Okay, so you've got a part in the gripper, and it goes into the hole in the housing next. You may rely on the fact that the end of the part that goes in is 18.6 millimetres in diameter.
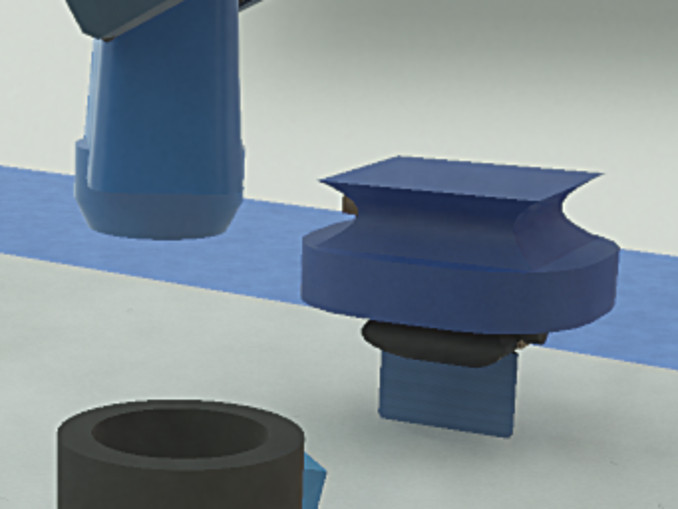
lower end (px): [157, 226]
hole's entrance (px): [180, 432]
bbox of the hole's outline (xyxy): [92, 408, 269, 458]
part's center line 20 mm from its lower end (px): [163, 41]
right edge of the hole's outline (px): [269, 433]
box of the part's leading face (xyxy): [88, 214, 226, 240]
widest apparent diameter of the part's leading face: 139 px
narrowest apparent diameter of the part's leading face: 26 px
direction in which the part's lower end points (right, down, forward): [-0.02, 0.95, 0.30]
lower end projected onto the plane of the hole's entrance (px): [155, 429]
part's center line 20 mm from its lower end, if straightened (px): [159, 41]
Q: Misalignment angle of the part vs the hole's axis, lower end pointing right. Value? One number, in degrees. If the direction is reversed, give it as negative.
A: -1.2
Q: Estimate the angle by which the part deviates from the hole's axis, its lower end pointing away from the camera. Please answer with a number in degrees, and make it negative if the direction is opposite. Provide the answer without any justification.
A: 0.3
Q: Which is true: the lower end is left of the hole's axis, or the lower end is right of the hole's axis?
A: left
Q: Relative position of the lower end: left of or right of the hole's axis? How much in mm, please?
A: left, 3 mm
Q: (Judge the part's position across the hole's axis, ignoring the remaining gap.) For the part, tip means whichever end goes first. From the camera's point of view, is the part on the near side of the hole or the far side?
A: The far side.
